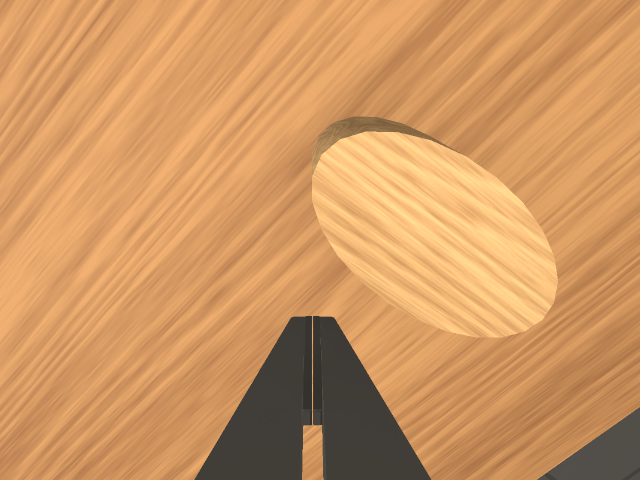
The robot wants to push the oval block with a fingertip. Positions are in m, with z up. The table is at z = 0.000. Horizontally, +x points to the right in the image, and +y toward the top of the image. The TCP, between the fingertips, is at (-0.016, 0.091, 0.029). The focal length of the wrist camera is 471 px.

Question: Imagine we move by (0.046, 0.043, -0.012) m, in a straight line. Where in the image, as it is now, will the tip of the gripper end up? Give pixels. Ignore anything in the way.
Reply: (481, 159)

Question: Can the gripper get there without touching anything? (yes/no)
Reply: no

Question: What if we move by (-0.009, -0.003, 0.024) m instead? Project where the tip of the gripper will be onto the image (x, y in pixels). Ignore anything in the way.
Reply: (275, 384)
